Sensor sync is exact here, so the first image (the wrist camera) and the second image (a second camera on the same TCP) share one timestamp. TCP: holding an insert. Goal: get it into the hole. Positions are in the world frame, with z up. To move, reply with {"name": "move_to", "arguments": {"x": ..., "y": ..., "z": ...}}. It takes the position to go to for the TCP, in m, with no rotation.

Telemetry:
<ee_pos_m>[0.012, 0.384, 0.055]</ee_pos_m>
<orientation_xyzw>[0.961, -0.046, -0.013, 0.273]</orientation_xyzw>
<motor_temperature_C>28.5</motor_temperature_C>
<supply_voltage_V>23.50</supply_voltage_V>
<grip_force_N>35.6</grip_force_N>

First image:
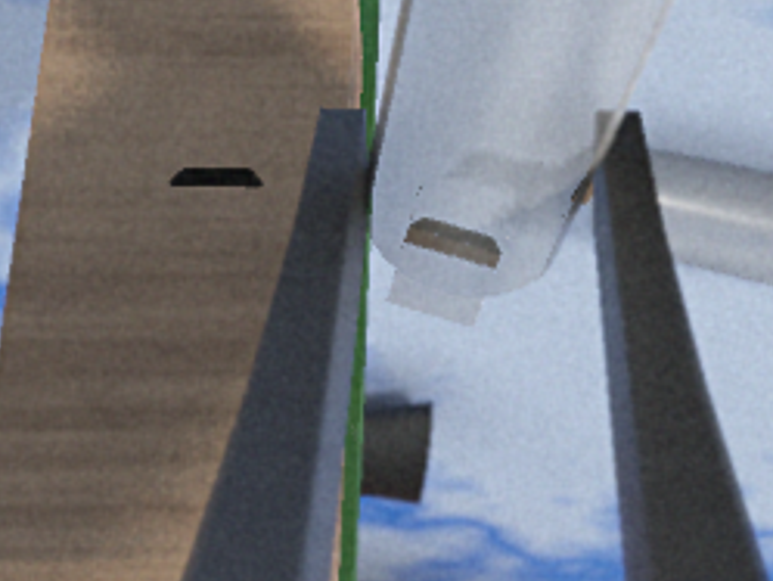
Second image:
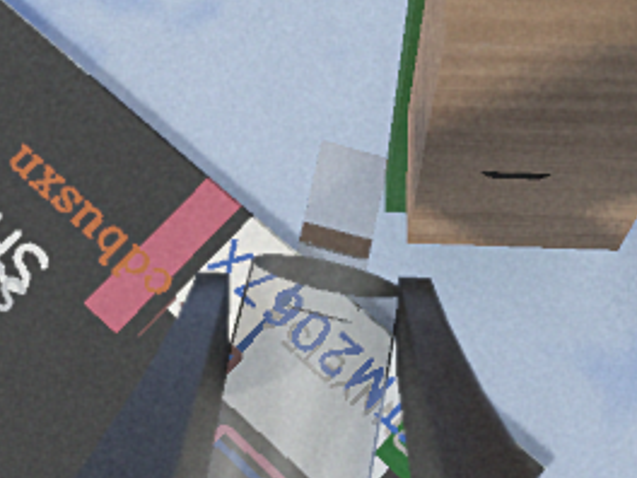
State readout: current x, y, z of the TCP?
[0.012, 0.384, 0.055]
